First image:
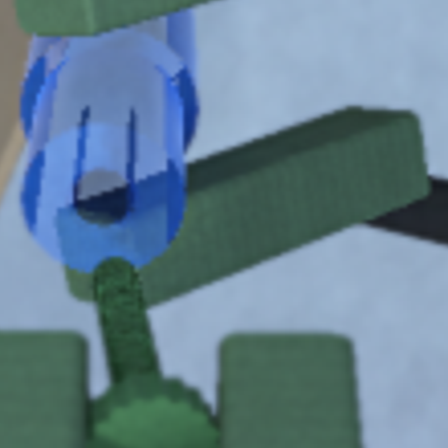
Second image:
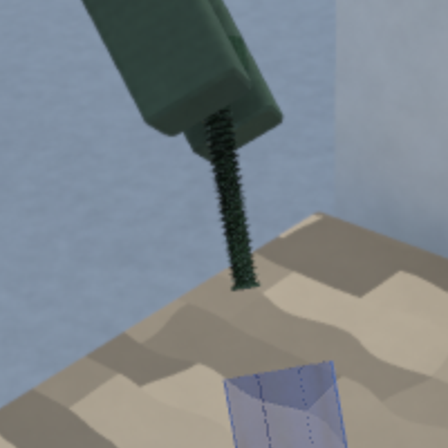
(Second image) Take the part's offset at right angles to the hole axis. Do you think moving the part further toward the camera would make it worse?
Yes
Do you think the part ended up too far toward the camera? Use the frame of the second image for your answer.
Yes
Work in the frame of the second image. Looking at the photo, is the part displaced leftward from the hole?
Yes
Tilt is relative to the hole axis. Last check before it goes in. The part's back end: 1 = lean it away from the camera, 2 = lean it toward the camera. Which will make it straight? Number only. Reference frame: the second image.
1
